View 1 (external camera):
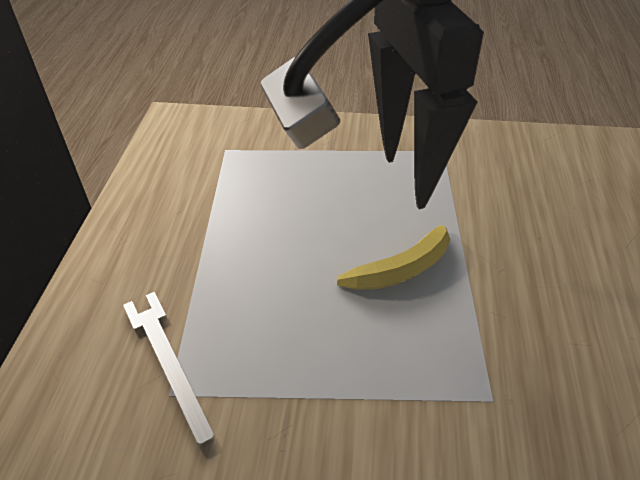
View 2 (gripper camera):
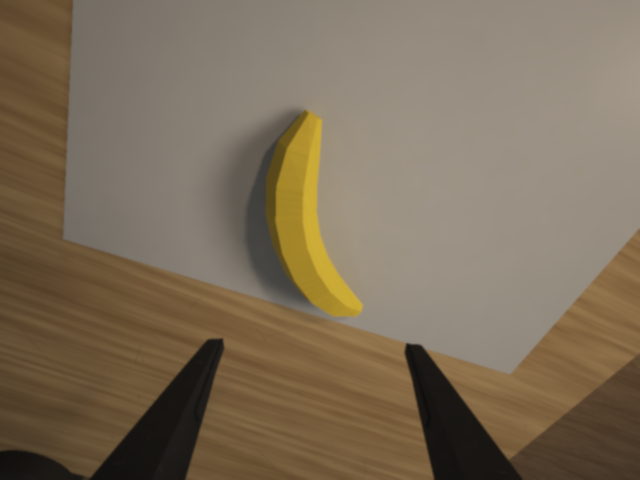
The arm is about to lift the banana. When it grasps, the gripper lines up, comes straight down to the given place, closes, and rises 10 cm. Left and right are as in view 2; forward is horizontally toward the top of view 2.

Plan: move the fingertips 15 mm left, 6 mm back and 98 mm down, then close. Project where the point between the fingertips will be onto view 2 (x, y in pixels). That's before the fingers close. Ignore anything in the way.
[292, 234]

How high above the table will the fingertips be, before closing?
10 mm

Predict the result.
It's held firmly, and lifts cleanly.
